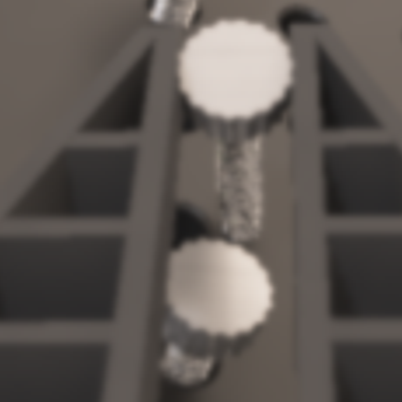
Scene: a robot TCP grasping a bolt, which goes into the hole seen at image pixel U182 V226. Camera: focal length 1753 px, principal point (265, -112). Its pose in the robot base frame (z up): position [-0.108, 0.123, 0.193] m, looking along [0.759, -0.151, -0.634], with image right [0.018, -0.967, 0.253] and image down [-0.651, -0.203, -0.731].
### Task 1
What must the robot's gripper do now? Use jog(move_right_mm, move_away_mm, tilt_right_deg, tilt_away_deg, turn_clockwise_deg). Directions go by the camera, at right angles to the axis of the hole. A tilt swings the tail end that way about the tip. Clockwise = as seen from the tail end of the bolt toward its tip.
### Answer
jog(-6.5, -2.9, 12, 14, 0)
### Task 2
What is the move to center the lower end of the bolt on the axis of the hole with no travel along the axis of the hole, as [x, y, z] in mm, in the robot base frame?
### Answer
[-1.2, 7.0, 0.0]
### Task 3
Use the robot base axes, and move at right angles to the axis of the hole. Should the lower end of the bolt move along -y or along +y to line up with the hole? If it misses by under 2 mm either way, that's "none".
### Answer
+y
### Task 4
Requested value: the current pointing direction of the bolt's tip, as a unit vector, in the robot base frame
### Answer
[0.18, -0.26, -0.95]
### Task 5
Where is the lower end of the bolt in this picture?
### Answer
(242, 224)
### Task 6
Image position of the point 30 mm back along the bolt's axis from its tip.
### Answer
(236, 88)
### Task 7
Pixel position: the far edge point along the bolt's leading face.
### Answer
(247, 207)
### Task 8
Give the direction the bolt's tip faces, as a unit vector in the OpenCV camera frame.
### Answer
[0.01, 0.63, 0.78]
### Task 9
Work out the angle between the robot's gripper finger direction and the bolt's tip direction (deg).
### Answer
61°
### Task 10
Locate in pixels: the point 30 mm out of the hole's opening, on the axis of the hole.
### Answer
(244, 55)
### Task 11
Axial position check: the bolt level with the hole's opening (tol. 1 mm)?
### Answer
Yes
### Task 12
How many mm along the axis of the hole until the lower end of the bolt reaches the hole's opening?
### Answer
1 mm
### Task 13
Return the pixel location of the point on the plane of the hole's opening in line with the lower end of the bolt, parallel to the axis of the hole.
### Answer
(240, 229)
